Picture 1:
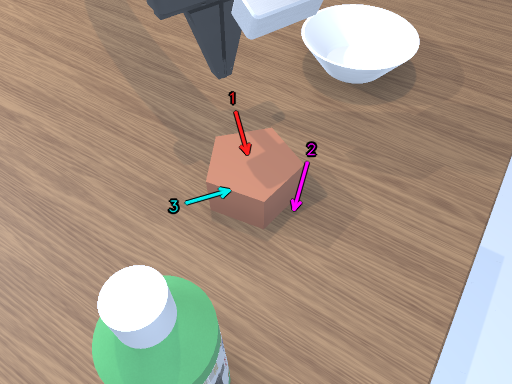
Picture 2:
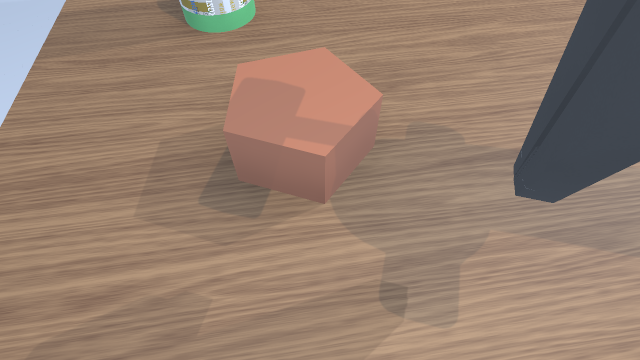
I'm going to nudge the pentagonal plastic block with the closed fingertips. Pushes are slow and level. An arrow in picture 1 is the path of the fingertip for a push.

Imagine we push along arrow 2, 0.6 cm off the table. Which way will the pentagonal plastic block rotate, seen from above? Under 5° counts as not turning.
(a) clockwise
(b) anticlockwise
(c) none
a

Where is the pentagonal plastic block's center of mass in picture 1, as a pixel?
(252, 176)
